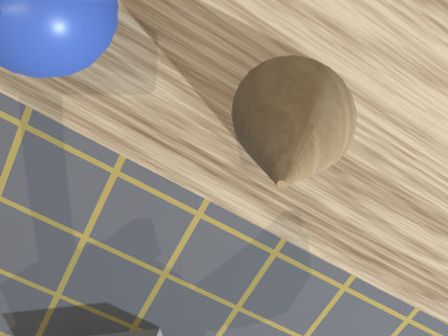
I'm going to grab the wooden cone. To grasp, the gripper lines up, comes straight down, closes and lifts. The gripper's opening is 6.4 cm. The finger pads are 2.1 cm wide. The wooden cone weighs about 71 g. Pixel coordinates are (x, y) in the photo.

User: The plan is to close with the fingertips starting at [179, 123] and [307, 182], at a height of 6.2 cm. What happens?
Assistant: It's held firmly, and lifts cleanly.
